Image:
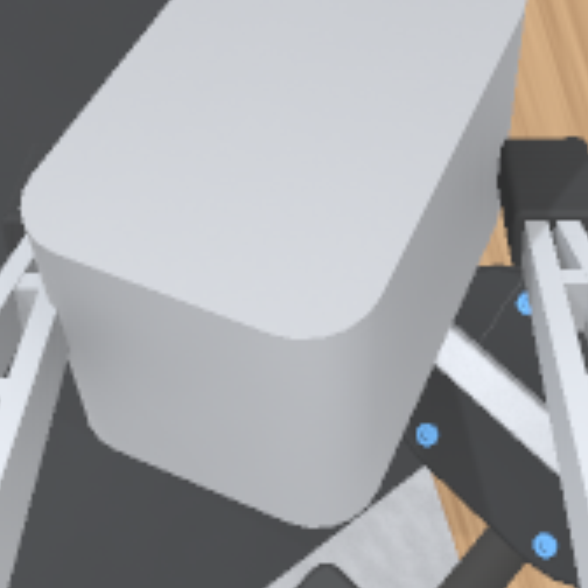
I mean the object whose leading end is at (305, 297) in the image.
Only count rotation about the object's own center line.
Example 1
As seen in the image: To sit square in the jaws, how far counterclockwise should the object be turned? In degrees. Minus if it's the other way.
23.8
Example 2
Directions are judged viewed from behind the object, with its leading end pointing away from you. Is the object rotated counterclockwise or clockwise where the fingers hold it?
clockwise
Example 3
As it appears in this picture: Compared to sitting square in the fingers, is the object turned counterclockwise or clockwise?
clockwise
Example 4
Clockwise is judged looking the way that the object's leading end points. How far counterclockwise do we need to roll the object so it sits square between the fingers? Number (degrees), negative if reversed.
23.8
